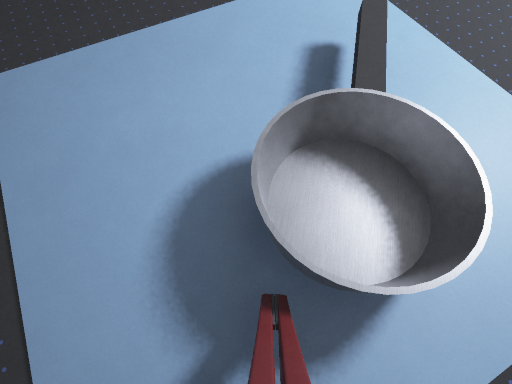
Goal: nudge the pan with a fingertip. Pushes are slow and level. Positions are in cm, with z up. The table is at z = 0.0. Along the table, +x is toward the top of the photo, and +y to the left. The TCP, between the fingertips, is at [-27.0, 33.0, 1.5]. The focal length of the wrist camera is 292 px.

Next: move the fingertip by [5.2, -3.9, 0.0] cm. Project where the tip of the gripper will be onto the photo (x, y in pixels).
[329, 215]

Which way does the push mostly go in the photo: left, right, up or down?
up

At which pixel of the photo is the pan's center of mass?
[354, 182]

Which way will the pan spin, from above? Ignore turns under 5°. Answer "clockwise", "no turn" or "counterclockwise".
no turn

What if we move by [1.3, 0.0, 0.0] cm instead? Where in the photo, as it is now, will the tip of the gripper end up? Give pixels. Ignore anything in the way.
[273, 273]
